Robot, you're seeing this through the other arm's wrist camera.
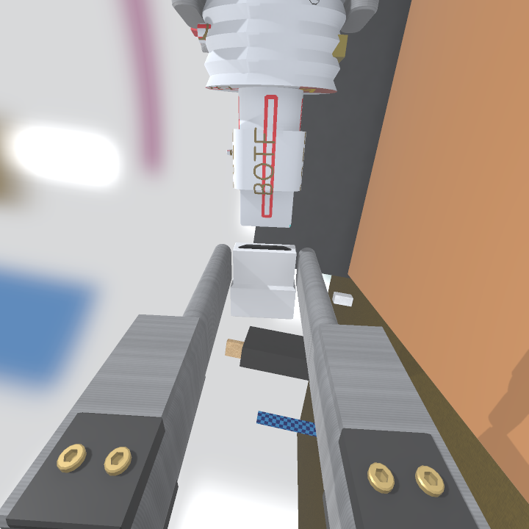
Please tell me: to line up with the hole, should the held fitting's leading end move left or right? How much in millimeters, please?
right, 0.1 mm

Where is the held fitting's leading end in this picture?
(265,225)

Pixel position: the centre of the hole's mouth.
(264,247)

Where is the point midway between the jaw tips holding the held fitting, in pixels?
(273,20)

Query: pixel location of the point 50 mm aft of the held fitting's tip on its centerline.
(270,106)

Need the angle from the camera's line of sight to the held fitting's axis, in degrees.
72°

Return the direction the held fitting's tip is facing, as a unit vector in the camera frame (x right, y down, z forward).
[-0.03, 0.89, 0.45]

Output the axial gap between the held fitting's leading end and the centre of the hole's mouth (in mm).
11.4 mm

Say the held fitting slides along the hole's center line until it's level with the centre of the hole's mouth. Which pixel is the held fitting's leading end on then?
(264,247)
